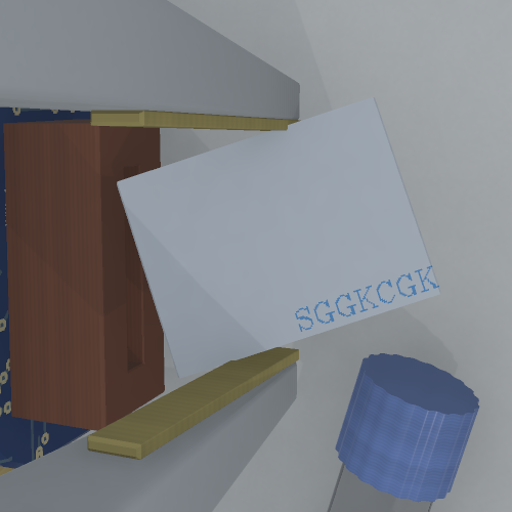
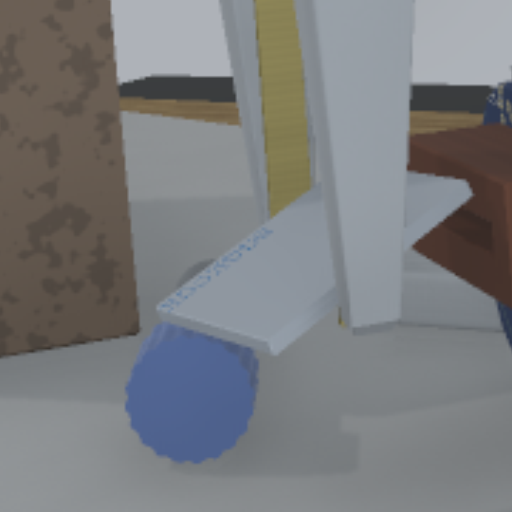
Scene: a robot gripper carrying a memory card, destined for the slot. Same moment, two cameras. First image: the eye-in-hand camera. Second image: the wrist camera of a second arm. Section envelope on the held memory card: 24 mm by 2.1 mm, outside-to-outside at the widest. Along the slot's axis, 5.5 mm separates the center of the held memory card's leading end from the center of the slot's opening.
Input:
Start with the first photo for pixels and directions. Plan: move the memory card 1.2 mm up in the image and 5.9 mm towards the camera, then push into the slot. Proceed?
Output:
Not yet. That move goes the wrong way. Tilt the memory card's tail end 22° down in the image and 19° towards the camera, pivoting on its leading end. Roll it 3° counterclockwise, as seen from its tail end. Shift the memory card 1.2 mm up in the image and 5.9 mm away from the camera. Then slide it straight in.
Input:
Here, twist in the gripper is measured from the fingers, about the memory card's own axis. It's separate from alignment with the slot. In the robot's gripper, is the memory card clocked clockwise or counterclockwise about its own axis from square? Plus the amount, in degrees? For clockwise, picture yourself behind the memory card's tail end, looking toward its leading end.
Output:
clockwise, 4°
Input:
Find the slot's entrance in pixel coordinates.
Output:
[134, 267]
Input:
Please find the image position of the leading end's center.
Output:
[148, 279]
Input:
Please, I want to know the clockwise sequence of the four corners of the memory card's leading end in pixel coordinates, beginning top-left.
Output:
[115, 182], [119, 182], [180, 375], [178, 379]
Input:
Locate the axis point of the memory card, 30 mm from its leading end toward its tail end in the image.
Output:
[390, 199]
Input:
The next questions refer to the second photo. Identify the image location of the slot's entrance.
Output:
[454, 219]
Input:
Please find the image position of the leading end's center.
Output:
[408, 177]
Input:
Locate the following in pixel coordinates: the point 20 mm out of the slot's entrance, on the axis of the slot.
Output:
[298, 243]
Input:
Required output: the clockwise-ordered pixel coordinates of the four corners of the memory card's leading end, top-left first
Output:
[347, 160], [467, 179], [474, 194], [353, 174]
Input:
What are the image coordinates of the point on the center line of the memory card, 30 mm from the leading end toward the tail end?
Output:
[225, 320]
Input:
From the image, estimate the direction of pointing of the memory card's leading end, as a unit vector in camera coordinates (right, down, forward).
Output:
[0.71, -0.46, 0.53]
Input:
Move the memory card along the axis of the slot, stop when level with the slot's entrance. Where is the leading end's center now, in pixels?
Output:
[450, 170]
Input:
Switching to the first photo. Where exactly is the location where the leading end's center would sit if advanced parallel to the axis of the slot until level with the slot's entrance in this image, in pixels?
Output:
[108, 275]
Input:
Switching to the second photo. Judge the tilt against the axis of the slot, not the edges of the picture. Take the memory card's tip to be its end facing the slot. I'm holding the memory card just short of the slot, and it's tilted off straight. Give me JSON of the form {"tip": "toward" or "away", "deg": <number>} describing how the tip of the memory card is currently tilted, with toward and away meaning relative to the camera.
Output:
{"tip": "away", "deg": 14}
